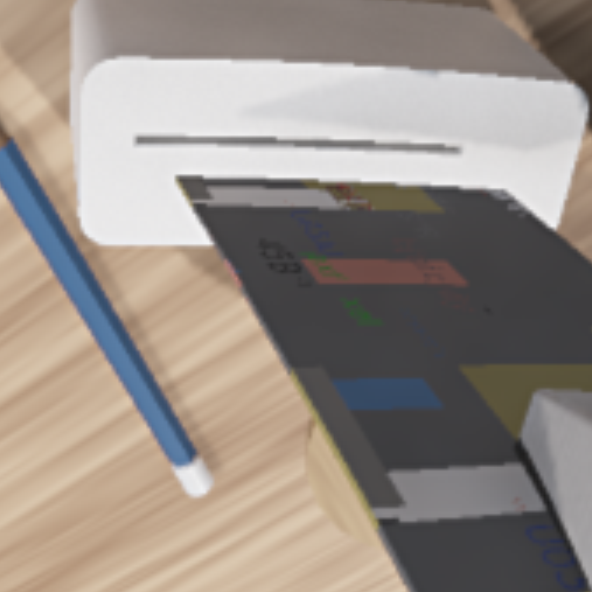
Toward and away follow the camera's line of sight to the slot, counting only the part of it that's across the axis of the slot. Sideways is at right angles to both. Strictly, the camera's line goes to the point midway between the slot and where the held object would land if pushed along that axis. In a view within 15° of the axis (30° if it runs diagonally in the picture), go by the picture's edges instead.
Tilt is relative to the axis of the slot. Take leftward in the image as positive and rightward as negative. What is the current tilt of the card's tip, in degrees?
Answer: 7.7°

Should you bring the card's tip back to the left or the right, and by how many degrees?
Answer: The right, 7.7°

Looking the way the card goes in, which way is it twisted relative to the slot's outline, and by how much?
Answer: Clockwise, 3.0°

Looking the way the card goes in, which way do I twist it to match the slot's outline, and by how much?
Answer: Counterclockwise, 3.0°

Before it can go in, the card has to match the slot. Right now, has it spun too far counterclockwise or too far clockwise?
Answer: clockwise

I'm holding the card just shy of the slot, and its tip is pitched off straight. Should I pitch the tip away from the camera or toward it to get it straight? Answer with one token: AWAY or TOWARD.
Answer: TOWARD

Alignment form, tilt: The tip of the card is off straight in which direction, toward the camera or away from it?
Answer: The tip is off straight by 2.1° away from the camera.

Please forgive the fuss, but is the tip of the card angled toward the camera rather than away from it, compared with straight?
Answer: No

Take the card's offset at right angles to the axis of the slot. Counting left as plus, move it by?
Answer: 3 mm

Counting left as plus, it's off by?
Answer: -3 mm

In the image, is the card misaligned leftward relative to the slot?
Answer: No
